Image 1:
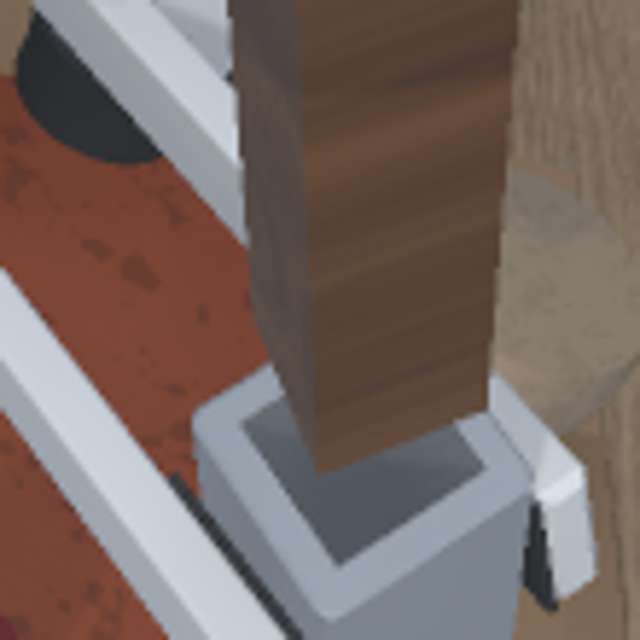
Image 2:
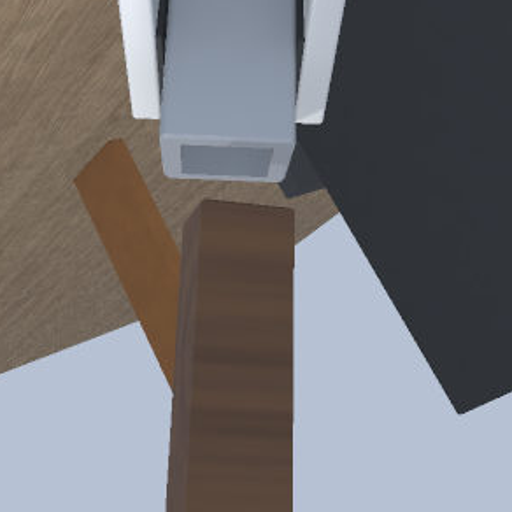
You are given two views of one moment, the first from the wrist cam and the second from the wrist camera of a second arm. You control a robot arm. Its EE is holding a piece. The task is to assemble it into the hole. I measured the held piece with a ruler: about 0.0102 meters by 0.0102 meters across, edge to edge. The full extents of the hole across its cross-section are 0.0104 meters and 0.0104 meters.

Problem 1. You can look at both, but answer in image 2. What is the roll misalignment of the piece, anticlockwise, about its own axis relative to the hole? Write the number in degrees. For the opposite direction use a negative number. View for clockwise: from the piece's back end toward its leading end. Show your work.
Across its leading end, its midline runs from (192, 210) to (280, 219)
Matched to the hole, that would run from (191, 212) to (282, 216)
So it's rolled about 12° clockwise
=> -12
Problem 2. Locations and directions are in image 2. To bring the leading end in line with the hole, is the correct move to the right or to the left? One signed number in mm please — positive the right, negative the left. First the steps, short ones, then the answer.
Leading end at (236, 214), hole at (225, 161)
Gap along the axis ≈ 6.7 mm
Pushed straight in, it lands at (238, 158)
Its miss has a component of 12.5 px to the right
Scale that way ≈ 8.62 px/mm
Offset = 12.5 / 8.62 = 1.5 mm
=> -1.5
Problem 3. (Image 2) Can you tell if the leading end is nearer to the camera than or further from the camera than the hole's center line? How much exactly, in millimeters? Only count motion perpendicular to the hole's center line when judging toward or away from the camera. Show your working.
Image 2: leading end at (236, 214), hole at (225, 161)
Image 1: leading end at (369, 366), hole at (362, 446)
Let g be the gap along the axis, d the offset away from image 2's camera, and s the offset to the right in image 2
s ≈ 1.5 mm
In image 2 it looks 5.9 mm out along the axis: 0.95 g + 0.32 d = 5.9
In image 1 it looks 4.4 mm out along the axis: 0.38 g - 0.75 d + 0.55 s = 4.4
Solving: g = 6.7 mm, d = -1.4 mm
=> nearer, 1.4 mm
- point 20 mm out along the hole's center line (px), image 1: (363, 295)
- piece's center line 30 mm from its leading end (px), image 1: (367, 105)
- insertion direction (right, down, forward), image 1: [-0.01, 0.61, 0.79]
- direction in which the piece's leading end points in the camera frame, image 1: [0.00, 0.61, 0.79]
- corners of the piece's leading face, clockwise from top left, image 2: (202, 197), (294, 207), (267, 229), (183, 221)
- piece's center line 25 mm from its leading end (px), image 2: (228, 459)
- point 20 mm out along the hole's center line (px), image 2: (219, 339)
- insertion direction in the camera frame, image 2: [0.03, -0.91, 0.40]
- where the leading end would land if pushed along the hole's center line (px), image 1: (368, 413)
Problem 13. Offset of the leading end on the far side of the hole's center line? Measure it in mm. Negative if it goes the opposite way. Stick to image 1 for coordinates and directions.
2.0
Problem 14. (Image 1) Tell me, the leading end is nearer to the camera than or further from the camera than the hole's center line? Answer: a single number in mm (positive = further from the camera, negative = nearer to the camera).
2.0
